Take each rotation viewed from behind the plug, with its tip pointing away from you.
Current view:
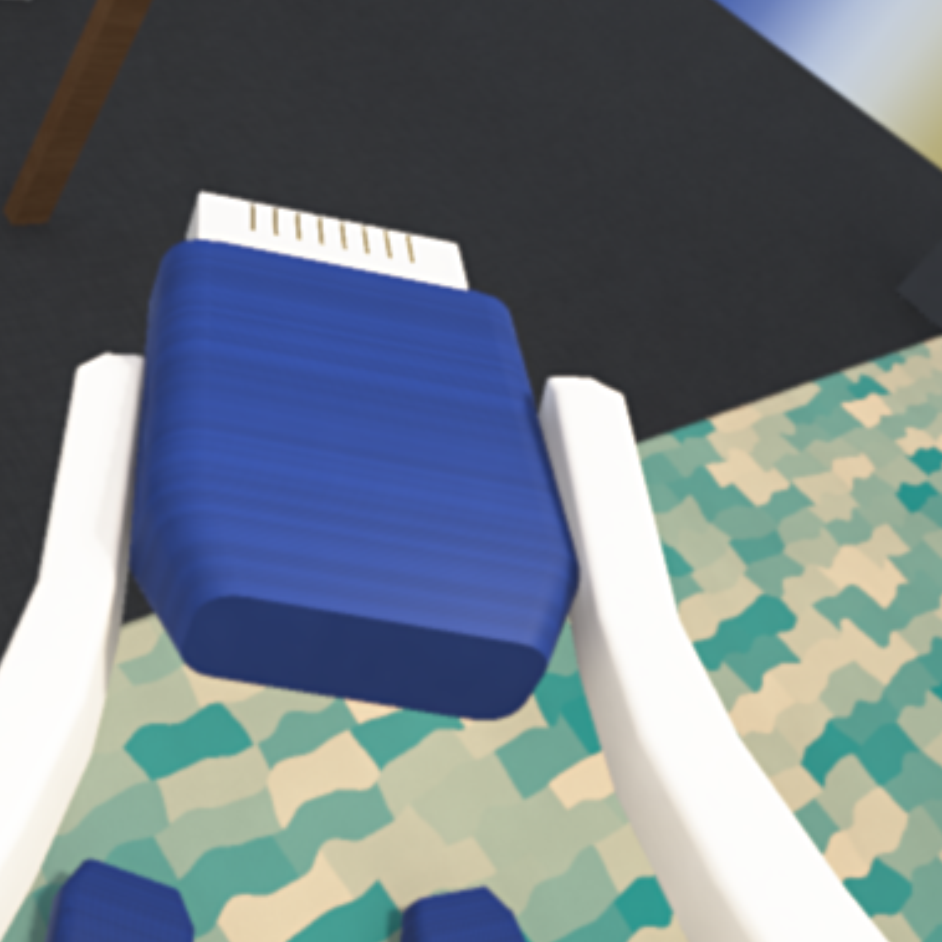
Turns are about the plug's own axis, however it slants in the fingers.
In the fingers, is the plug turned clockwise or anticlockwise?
Clockwise
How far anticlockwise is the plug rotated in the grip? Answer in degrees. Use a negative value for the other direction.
-13
